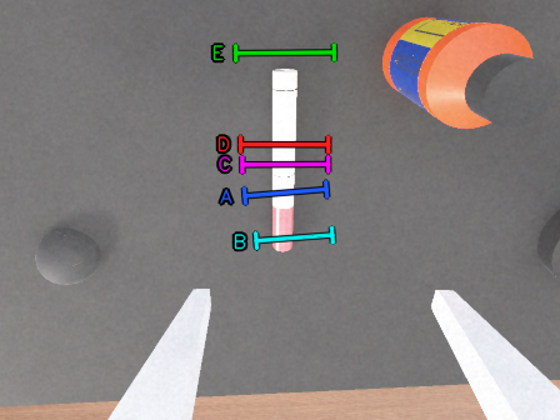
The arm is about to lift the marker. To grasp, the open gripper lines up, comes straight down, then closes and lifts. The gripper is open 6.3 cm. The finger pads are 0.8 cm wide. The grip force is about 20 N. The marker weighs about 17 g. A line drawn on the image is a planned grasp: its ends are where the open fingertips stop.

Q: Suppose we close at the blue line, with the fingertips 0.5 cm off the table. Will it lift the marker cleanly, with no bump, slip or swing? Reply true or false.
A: true
